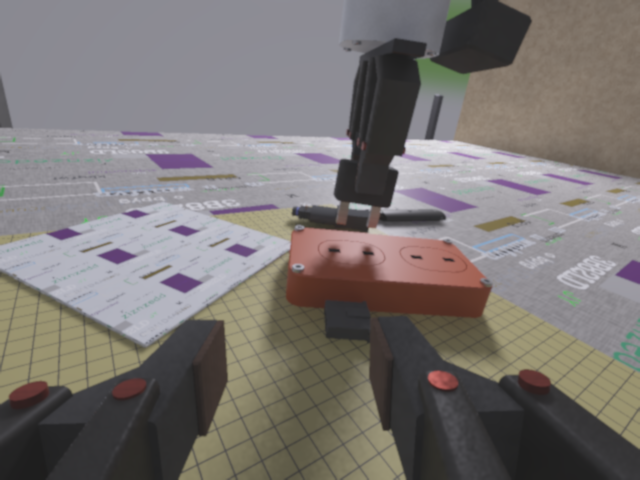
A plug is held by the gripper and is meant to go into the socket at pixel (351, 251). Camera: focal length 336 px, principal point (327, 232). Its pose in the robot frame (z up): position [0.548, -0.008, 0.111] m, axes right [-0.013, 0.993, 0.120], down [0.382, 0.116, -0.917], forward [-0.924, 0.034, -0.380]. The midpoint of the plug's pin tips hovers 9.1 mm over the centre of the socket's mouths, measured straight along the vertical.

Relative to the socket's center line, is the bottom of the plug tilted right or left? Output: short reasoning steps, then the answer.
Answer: Bottom at (356, 225)
20 mm back along its center line: (362, 197)
If it were straight, that would be at (360, 197)
The difference has a component of 1.5 px right
At about 1.49 px/mm, that's 1.5 / 1.49 = 1.0 mm
Its tail end leans asin(1.0 / 20) = 3° that way, so its bottom points left
Final answer: Left
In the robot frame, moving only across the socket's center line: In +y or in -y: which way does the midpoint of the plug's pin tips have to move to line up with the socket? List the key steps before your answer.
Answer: Move right ≈ -0.2 mm, along [0.12, 0.99, 0.00]
Move away from the camera ≈ -24.4 mm, along [-0.99, 0.12, 0.00]
y: -0.2 × 0.99 + -24.4 × 0.12 = -3.1 mm
Final answer: -y
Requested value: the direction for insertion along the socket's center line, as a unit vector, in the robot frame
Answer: [0.00, 0.00, -1.00]
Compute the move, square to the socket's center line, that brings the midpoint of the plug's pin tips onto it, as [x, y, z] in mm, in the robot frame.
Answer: [24.2, -3.1, 0.0]
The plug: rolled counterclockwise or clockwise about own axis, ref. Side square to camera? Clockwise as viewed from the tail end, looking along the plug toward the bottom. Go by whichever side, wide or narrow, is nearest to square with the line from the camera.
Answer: Counterclockwise
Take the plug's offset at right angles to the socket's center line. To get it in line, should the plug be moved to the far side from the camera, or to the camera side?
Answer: To the camera side, 24.4 mm.
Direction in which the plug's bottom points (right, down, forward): [-0.18, 0.93, 0.32]
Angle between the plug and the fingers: 5 degrees
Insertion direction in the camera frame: [-0.12, 0.92, 0.38]
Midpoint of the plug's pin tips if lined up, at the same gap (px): (353, 238)
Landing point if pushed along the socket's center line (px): (354, 237)
